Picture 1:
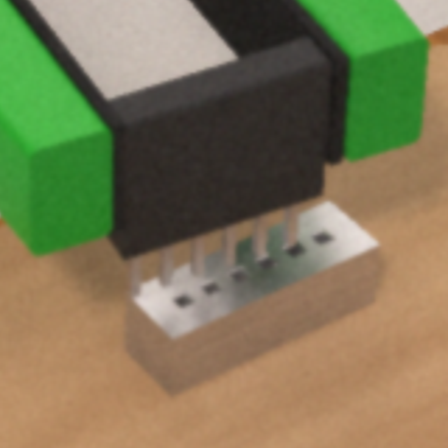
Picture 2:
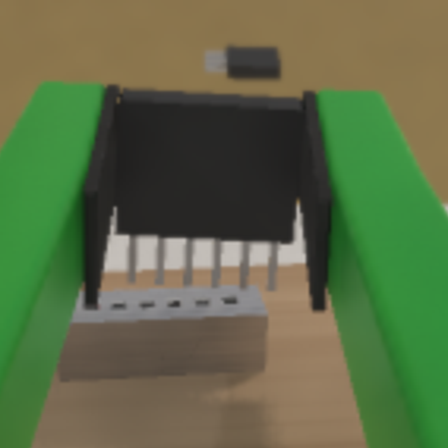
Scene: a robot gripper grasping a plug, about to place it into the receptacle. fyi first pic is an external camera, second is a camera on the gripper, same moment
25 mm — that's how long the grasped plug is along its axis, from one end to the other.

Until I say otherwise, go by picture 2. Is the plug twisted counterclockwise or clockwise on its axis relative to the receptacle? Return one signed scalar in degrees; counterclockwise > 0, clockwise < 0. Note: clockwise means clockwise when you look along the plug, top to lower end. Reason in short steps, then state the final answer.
Across its lower end, its midline runs from (127, 281) to (275, 289)
Matched to the receptacle, that would run from (127, 286) to (273, 284)
So it's rolled about 9° clockwise
So: -9

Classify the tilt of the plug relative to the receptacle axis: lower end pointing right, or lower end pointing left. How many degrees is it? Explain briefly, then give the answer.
Lower end at (201, 285)
20 mm back along its center line: (210, 135)
If it were straight, that would be at (205, 137)
The difference has a component of 4.7 px right
At about 8.28 px/mm, that's 4.7 / 8.28 = 0.6 mm
Its top leans asin(0.6 / 20) = 2° that way, so its lower end points left
So: 2° left

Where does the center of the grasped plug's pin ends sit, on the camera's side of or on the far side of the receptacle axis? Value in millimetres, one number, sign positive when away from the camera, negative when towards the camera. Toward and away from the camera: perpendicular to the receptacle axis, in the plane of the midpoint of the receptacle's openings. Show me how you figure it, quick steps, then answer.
Picture 2: lower end at (201, 285), receptacle at (160, 303)
Picture 1: lower end at (212, 267), receptacle at (253, 267)
Let g be the gap along the axis, d the offset away from picture 2's camera, and s the offset to the right in picture 2
s ≈ 5.0 mm
In picture 2 it looks 2.3 mm out along the axis: 0.89 g + 0.46 d - 0.01 s = 2.3
In picture 1 it looks -0.2 mm out along the axis: 0.75 g - 0.57 d - 0.33 s = -0.2
Solving: g = 2.4 mm, d = 0.6 mm
So: 0.6

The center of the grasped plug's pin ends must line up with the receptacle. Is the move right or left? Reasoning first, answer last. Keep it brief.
Lower end at (201, 285), receptacle at (160, 303)
Gap along the axis ≈ 2.4 mm
Pushed straight in, it lands at (200, 302)
Its miss has a component of 40.0 px right
Scale that way ≈ 7.97 px/mm
Offset = 40.0 / 7.97 = 5.0 mm
So: left
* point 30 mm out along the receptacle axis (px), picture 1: (264, 31)
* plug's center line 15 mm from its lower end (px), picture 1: (215, 157)
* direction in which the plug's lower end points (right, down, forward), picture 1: [0.06, 0.75, 0.66]
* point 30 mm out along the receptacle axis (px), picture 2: (164, 78)
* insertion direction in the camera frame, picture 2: [-0.03, 0.93, 0.36]
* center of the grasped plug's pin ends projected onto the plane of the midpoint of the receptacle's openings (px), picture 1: (212, 285)
